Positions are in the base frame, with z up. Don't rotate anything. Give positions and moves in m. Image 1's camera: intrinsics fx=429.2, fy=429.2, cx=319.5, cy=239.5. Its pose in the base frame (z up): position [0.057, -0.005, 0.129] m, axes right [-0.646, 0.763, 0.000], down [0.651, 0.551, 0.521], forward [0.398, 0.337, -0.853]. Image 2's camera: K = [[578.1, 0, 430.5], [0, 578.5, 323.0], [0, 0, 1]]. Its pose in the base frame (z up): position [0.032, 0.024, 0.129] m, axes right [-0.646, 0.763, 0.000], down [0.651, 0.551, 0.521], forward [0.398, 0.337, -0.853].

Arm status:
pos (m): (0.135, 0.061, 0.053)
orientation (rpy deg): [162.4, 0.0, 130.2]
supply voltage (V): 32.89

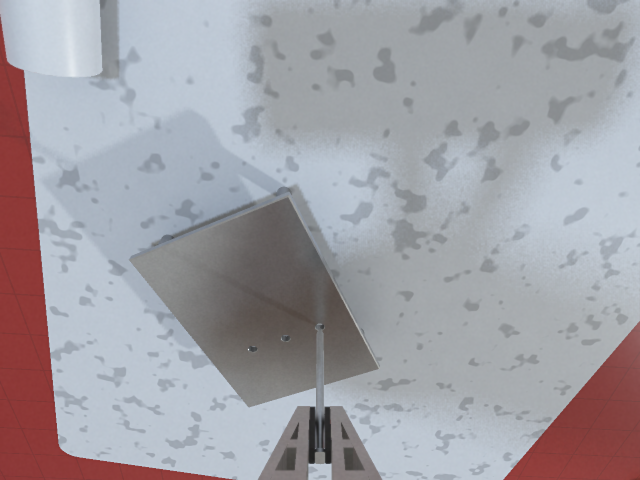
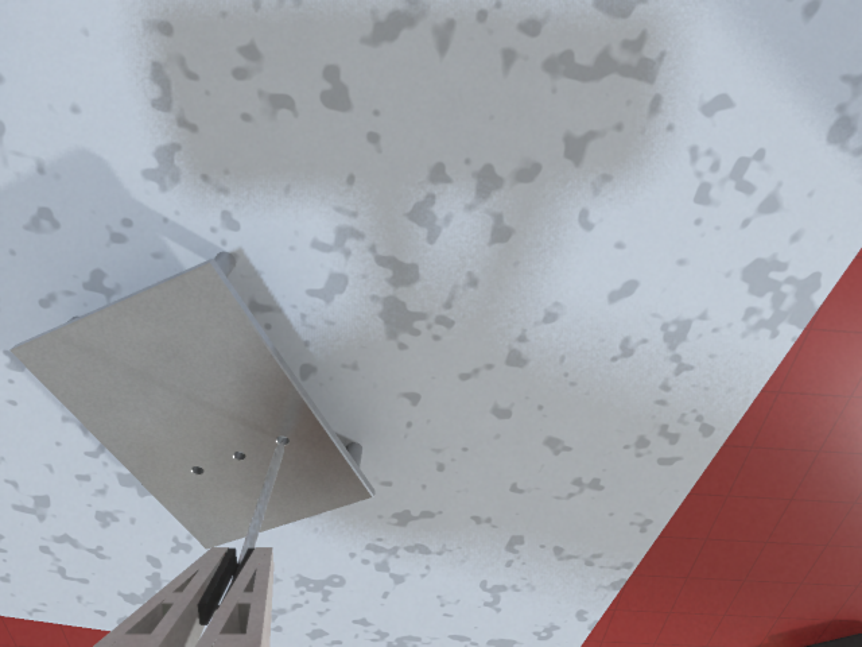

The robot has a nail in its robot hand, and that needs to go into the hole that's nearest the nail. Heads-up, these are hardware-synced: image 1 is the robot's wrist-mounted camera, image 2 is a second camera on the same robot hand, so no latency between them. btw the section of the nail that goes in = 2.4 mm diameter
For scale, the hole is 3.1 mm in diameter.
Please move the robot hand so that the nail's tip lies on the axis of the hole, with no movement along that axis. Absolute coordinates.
(0.135, 0.061, 0.053)
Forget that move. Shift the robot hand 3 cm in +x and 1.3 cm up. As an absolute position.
(0.165, 0.061, 0.066)
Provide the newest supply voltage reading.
32.89 V
